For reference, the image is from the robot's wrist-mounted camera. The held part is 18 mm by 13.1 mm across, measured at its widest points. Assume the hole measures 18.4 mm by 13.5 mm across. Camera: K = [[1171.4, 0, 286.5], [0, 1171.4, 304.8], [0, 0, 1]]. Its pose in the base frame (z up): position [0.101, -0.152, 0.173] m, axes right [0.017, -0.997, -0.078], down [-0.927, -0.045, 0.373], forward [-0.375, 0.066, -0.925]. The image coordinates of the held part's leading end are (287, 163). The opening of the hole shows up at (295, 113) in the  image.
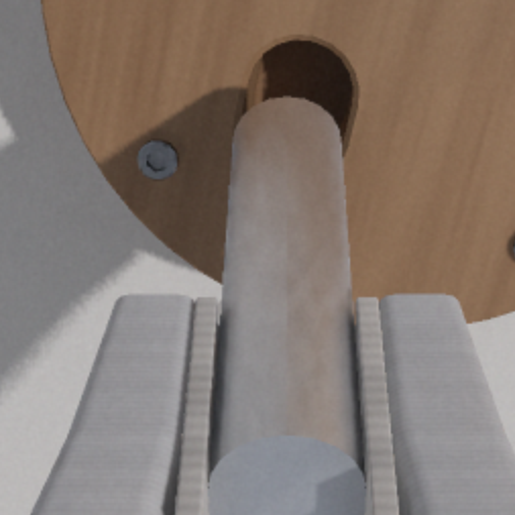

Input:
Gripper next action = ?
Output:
Swing the held part's tail end 4 deg to the left and 16 deg toward the top of the picture, pivoting on its tip. Roll it 12 deg clockwise, as seen from its tail end. Move the held part 4 mm toward the top of the picture. Then push it straight in.
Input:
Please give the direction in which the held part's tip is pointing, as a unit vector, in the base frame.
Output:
[0.28, 0.08, -0.96]
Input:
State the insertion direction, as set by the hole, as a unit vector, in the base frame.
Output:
[0.00, 0.00, -1.00]
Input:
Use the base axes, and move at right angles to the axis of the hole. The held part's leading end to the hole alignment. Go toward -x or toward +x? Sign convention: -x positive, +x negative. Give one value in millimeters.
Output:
-4
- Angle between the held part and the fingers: 0 deg
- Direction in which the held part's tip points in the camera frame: [0.00, -0.62, 0.78]
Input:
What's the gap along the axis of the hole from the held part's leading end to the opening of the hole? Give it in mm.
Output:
Unclear when looking along the axis: probably 5 to 21 mm. A side view would help.
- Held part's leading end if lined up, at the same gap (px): (290, 129)
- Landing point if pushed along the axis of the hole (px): (292, 146)
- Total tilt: 17 deg
